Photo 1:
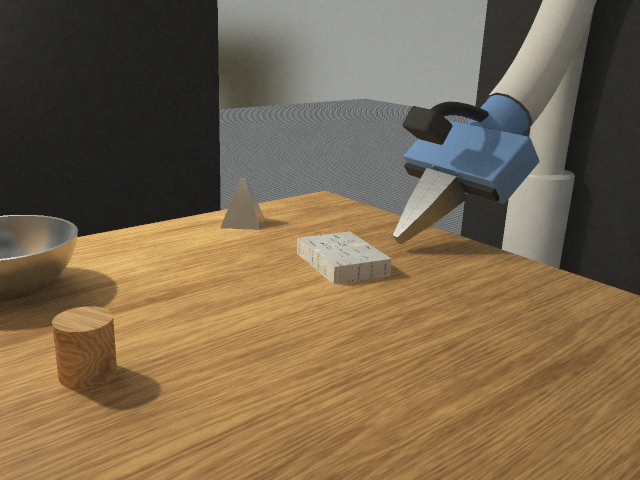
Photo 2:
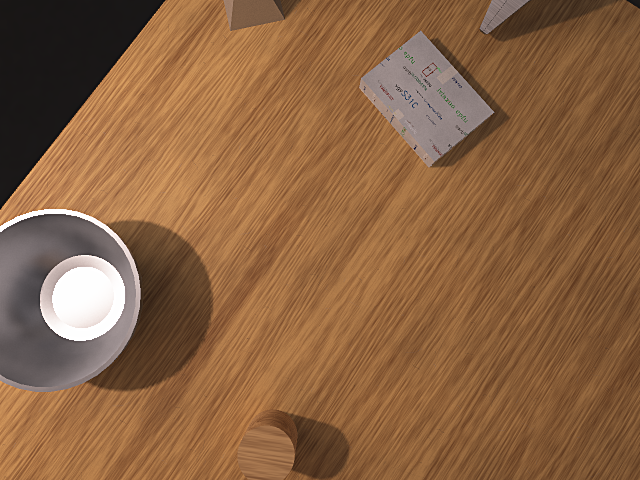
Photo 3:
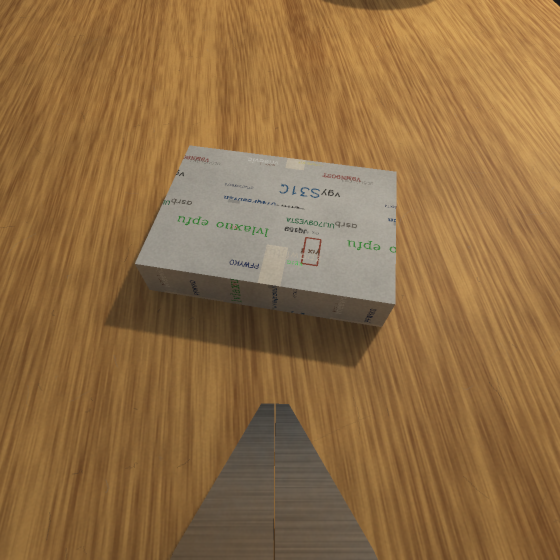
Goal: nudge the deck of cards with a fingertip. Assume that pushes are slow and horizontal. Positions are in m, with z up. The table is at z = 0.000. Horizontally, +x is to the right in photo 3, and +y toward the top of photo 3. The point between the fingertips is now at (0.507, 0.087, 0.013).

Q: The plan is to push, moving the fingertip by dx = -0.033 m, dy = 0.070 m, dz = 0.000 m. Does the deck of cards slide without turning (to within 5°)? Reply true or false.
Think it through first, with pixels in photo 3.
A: The push goes from (274, 418) to (187, 220).
In photo 3, it goes mostly up.
The center of mass is at (277, 228). Projected to the push's height, it's at (277, 221).
The push's line passes left of the center of mass.
Pushing up, left of the center of mass, turns it clockwise.
Answer: false

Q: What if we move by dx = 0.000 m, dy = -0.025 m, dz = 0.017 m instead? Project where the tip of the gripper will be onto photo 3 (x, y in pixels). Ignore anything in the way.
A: (274, 531)
